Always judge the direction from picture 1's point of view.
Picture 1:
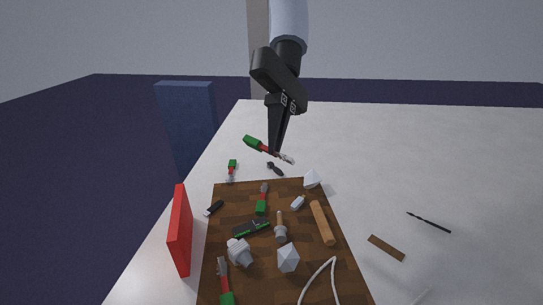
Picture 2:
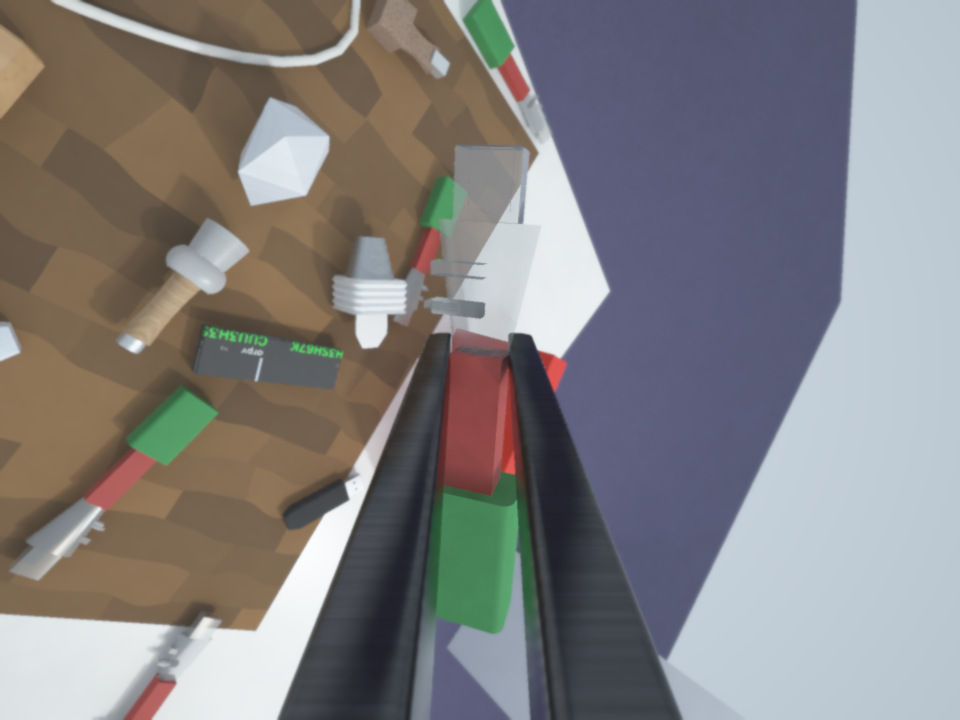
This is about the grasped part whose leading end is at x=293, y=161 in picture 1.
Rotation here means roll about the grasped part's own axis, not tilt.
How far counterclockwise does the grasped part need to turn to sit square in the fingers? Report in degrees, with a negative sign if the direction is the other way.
17
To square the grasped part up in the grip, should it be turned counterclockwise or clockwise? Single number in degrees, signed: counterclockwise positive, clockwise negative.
17
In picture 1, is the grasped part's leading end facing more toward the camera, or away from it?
Toward
